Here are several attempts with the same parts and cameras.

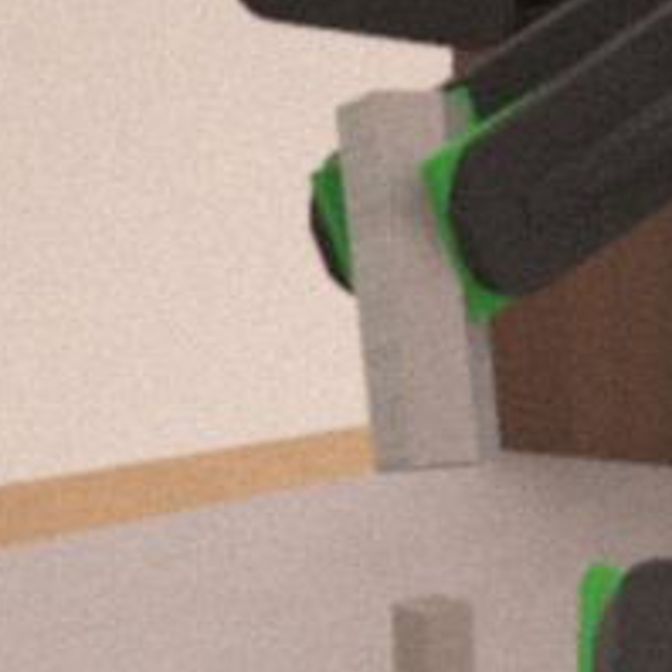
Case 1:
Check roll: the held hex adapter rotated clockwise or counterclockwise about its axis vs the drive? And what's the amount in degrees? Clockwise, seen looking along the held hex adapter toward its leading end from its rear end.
Counterclockwise, 3 deg

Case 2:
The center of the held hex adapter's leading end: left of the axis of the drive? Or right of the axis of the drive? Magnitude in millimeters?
Right, 1.4 mm

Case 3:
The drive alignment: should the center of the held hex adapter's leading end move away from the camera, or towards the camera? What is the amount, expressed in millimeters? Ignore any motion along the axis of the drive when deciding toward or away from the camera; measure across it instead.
Away, 0.8 mm
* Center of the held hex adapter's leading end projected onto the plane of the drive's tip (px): (445, 605)

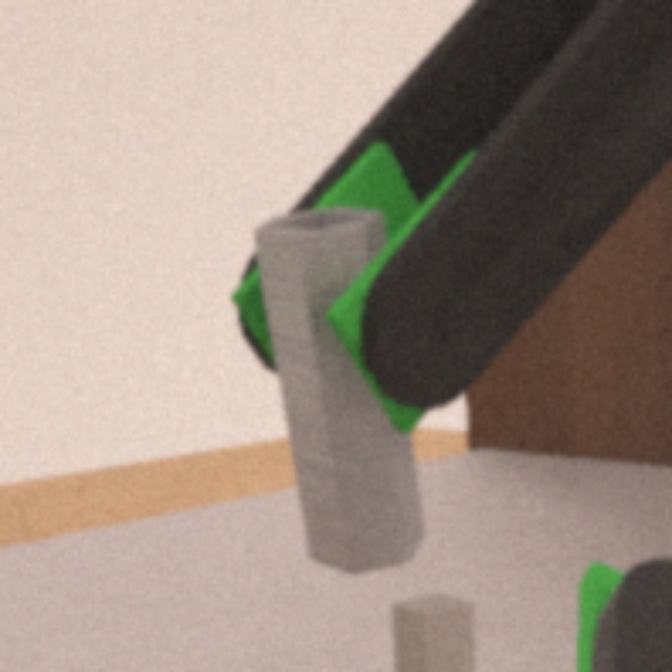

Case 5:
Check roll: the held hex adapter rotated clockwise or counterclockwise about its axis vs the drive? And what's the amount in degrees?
Counterclockwise, 9 deg

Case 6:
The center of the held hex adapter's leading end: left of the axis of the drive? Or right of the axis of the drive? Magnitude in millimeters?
Left, 6.3 mm

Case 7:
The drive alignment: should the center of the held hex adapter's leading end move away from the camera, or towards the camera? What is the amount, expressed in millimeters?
Towards, 9.7 mm
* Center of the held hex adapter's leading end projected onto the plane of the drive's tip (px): (371, 584)

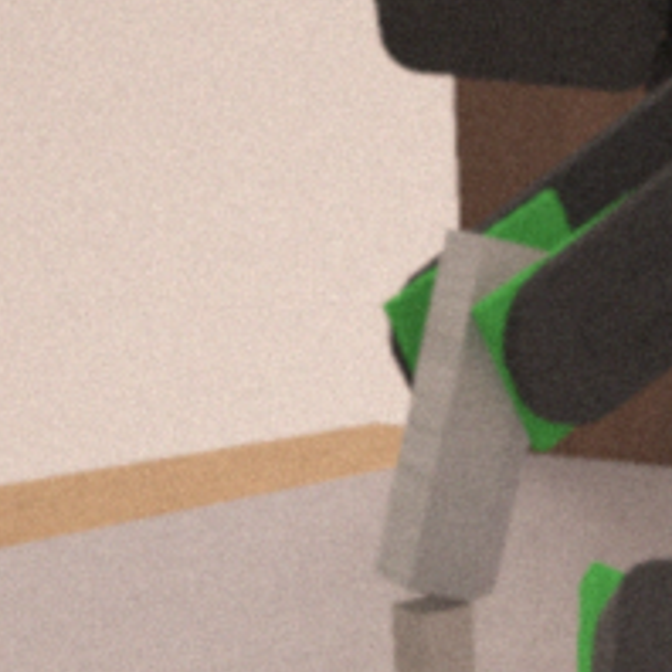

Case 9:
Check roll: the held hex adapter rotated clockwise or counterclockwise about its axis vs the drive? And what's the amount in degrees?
0 deg

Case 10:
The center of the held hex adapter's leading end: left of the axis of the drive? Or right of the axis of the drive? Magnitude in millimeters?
Right, 0.4 mm

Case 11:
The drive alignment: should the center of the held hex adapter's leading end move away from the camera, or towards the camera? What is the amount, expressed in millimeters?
Towards, 1.6 mm
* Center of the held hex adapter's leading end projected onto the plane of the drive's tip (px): (435, 599)

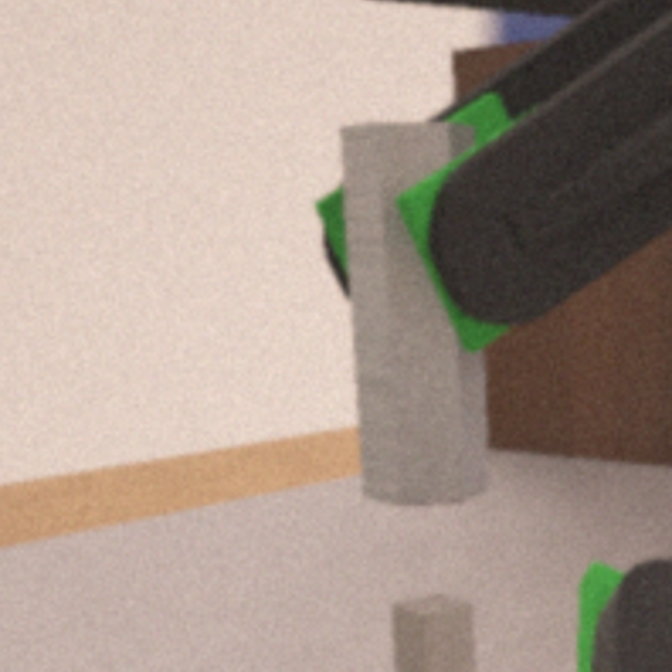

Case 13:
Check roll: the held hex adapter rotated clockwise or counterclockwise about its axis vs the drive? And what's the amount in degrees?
0 deg

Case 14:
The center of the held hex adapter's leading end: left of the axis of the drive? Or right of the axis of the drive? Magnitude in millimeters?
0.0 mm

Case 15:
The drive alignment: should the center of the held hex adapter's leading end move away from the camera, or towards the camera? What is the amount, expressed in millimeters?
0.0 mm
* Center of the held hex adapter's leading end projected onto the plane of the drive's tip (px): (431, 603)
